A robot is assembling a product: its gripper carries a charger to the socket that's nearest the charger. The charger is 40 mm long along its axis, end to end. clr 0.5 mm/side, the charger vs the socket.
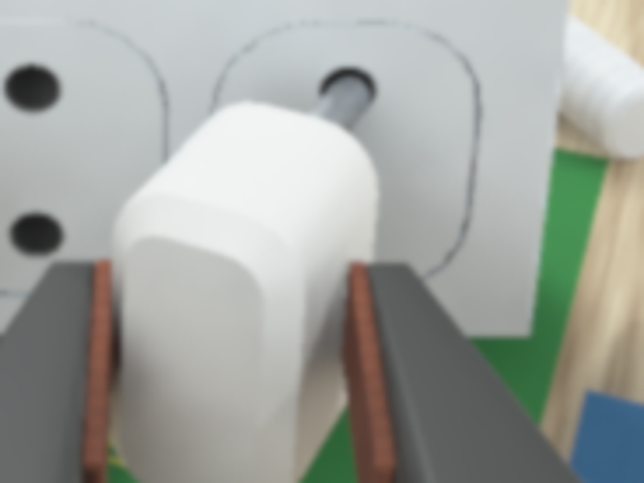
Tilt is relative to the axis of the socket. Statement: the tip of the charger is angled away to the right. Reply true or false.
true
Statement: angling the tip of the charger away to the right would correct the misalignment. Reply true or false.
false
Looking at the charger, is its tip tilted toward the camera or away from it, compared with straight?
away
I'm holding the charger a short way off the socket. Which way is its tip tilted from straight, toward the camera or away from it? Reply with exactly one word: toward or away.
away
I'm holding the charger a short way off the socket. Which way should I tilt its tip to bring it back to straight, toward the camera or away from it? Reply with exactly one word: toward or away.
toward
